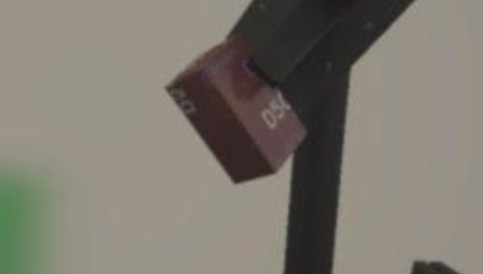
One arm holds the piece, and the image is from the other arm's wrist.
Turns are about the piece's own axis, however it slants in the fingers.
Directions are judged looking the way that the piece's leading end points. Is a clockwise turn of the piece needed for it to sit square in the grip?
yes

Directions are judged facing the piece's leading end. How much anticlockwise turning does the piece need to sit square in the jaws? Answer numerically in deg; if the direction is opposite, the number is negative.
19

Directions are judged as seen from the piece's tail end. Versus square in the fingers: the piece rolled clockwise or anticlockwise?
anticlockwise

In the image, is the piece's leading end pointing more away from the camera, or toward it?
toward
